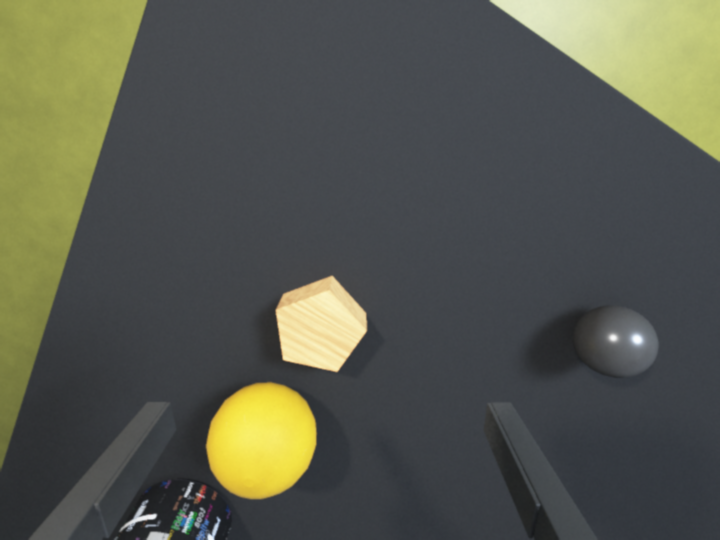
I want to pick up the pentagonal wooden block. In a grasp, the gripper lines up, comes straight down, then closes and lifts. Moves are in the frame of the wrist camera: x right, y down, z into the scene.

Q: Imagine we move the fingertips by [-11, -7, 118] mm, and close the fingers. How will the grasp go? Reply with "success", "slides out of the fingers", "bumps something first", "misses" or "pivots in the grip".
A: success

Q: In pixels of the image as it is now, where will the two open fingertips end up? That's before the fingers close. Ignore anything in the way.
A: [251, 330] and [403, 330]

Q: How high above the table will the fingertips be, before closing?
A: 18 mm
